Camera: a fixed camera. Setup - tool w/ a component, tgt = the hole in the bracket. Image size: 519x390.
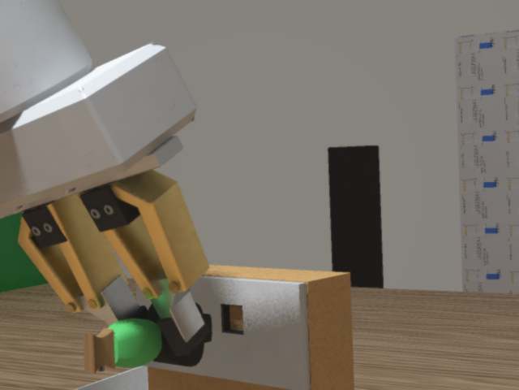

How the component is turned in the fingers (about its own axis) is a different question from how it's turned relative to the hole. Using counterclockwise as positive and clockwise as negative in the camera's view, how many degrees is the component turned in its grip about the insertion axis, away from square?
-11°
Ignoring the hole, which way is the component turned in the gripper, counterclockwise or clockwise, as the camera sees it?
It's turned clockwise in the gripper.
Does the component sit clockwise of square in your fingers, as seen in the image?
Yes
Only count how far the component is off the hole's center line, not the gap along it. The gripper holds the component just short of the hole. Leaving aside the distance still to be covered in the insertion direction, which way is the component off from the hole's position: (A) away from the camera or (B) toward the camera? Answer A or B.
B
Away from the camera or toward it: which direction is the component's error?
Toward the camera.
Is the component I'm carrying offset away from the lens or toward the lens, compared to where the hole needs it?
It's offset toward the lens.
